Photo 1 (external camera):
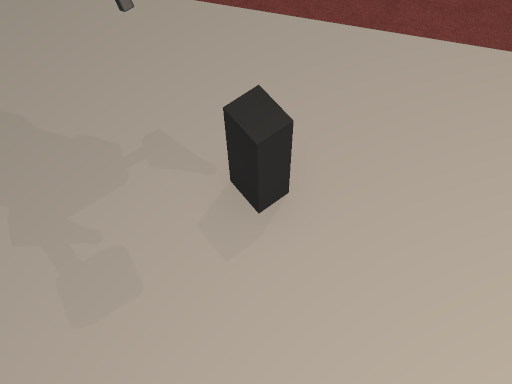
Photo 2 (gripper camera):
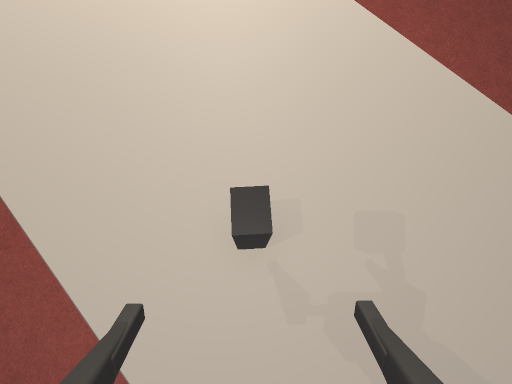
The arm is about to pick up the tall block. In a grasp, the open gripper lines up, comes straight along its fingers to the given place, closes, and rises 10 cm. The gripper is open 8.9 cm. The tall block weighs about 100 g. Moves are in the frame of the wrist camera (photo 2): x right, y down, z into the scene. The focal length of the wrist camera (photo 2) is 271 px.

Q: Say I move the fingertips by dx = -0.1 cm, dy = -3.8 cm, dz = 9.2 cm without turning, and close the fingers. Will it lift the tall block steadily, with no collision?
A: Yes

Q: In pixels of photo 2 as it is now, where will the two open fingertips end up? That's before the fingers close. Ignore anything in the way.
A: [193, 208] and [310, 207]

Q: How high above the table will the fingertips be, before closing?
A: 9.8 cm
